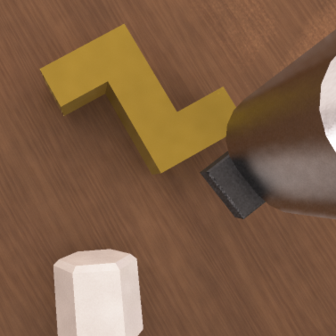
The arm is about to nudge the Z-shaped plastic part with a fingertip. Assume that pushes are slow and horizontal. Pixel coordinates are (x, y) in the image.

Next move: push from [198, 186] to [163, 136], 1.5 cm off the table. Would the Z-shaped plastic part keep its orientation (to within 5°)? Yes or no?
Yes
